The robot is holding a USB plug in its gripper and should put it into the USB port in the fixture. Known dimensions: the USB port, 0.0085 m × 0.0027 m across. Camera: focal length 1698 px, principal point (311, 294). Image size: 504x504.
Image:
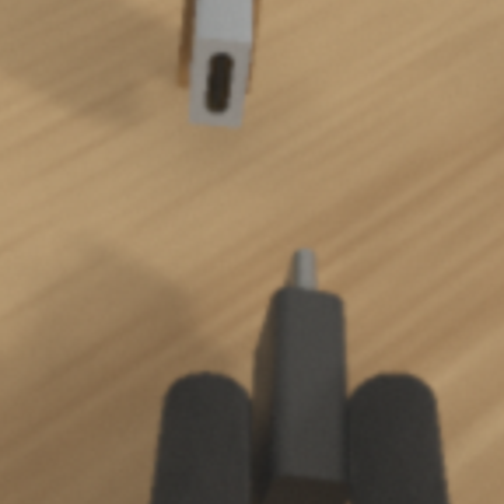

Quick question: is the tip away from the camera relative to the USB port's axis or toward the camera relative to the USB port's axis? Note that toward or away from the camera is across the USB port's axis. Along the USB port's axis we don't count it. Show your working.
Tip at (297, 276), USB port at (219, 83)
Gap along the axis ≈ 26.3 mm
Pushed straight in, it lands at (296, 110)
Its miss has a component of 25.5 px away from the camera
Scale that way ≈ 7.27 px/mm
Offset = 25.5 / 7.27 = 3.5 mm
Answer: away
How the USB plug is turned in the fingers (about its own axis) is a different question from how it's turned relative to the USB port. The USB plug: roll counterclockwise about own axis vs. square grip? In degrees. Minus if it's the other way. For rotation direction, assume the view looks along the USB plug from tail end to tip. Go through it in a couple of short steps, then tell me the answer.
Across its tip, its midline runs from (285, 274) to (310, 278)
Square in the fingers, that would run from (285, 276) to (310, 276)
So it's rolled about 13° clockwise
Answer: -13
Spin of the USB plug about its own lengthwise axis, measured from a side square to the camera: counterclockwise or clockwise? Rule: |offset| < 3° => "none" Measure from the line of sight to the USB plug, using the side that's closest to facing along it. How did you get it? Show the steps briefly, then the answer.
Across its tip, its midline runs from (285, 274) to (310, 278)
Square to the camera, that would run from (285, 276) to (310, 276)
So it's rolled about 13° clockwise
Answer: clockwise
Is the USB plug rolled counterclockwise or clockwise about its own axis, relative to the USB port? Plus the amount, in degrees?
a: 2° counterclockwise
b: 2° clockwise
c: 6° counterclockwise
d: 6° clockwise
d
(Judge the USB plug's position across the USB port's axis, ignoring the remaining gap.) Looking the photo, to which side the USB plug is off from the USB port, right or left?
Right
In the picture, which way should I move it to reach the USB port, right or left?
left
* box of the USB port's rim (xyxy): [204, 52, 234, 114]
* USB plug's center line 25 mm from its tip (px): (299, 472)
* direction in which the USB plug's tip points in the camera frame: [-0.01, -0.70, 0.71]
